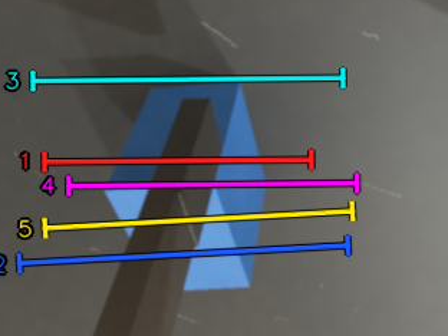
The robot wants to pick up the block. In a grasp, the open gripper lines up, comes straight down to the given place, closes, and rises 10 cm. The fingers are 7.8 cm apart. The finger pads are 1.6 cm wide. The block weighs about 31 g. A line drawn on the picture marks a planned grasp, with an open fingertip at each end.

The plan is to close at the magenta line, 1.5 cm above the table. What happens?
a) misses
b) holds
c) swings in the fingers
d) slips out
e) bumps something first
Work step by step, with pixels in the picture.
Open fingertips: (68, 186) and (356, 183)
Way in: clear.
The fingers overlap it by 1.7 cm from their tips.
Width at the pads: 2.4 cm
Once gripped, the pads press on it head-on.
Weight: about 31 g
Center of mass: (200, 185), 0.1 cm horizontally from the middle of where it's gripped
The pads can hold that.
Answer: b
